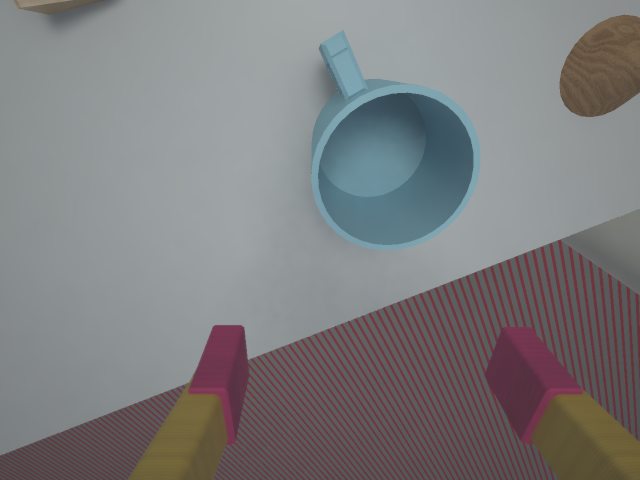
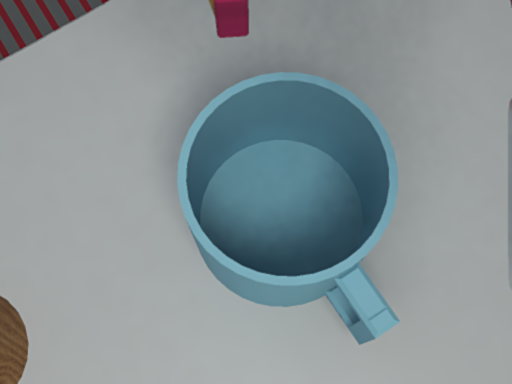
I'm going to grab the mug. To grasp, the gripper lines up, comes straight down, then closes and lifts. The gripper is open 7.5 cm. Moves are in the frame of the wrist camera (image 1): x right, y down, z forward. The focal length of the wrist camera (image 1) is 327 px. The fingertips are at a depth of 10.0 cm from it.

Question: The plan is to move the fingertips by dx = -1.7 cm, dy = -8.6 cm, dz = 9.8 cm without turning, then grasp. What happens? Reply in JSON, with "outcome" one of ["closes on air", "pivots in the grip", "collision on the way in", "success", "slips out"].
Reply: {"outcome": "success"}

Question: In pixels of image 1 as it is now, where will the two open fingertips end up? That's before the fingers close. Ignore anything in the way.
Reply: (254, 152) and (378, 155)
